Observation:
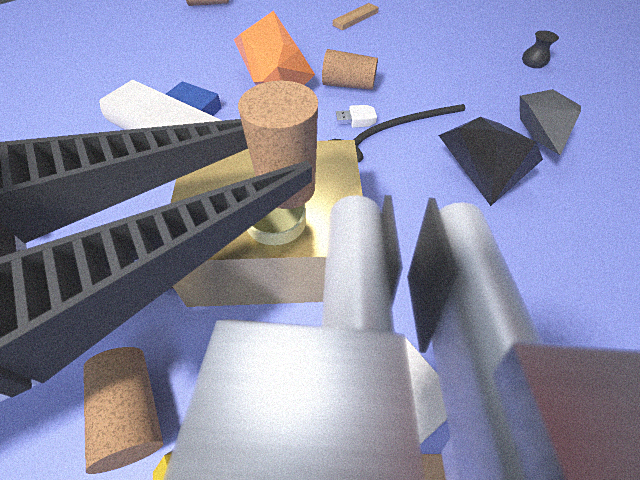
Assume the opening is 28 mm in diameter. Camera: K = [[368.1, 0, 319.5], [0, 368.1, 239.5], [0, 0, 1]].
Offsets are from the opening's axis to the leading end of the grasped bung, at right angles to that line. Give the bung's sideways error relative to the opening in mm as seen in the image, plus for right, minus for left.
+7.3 mm

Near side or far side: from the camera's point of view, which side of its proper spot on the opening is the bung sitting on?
Far side
